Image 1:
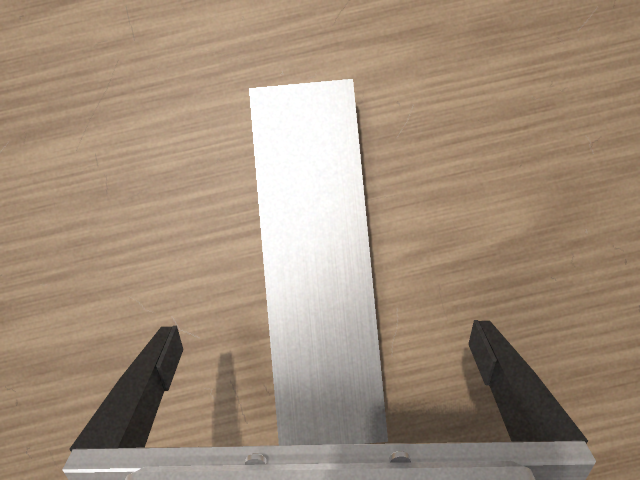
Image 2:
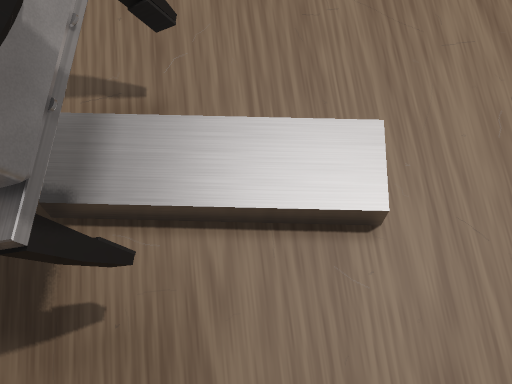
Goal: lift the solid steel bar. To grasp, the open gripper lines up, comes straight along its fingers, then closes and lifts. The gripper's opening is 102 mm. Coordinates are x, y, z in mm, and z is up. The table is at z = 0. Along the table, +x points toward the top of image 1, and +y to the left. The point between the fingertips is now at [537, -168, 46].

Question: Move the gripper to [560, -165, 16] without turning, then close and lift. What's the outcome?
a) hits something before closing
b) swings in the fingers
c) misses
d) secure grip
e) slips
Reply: d

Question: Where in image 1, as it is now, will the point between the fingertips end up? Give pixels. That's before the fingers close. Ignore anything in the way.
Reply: [317, 267]

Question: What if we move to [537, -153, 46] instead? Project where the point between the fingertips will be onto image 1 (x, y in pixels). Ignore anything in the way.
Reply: [280, 334]

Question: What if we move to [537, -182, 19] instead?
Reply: [357, 323]

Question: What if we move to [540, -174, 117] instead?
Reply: [355, 385]

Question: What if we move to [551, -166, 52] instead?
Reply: [318, 293]
